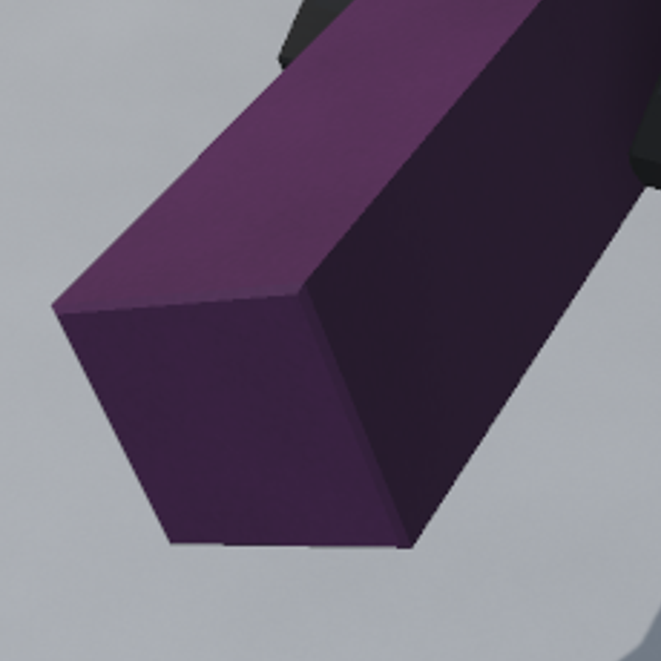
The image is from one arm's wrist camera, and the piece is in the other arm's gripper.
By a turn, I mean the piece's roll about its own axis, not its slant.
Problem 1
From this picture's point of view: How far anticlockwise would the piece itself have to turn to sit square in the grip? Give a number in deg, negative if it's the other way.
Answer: -24

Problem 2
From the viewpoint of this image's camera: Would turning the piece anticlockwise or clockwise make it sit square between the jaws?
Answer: clockwise

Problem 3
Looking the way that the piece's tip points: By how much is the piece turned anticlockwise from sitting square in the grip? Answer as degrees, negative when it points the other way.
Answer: -24
